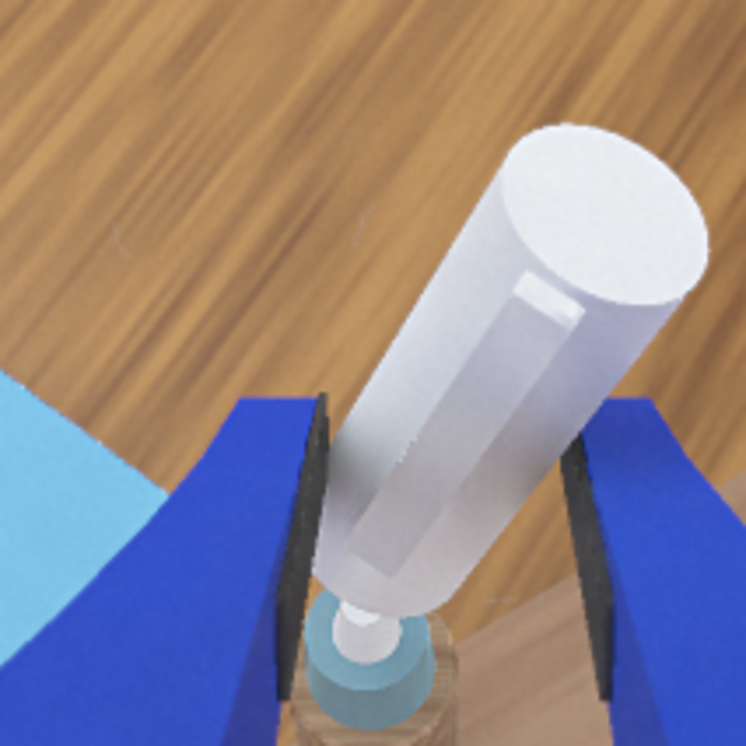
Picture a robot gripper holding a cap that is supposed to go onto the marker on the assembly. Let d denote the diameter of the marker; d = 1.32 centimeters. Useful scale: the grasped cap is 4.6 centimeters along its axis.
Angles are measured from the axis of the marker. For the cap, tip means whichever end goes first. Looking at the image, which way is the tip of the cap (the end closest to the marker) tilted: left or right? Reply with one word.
left

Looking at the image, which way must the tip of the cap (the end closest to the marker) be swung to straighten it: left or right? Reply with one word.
right

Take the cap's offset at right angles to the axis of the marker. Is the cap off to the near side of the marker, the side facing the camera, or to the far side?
far

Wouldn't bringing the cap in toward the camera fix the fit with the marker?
Yes

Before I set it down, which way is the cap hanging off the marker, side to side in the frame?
Right

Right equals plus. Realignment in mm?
-2.2 mm

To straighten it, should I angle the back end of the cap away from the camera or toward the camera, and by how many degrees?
Toward the camera, 9 degrees

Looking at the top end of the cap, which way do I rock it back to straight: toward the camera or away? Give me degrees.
Toward the camera, 9°
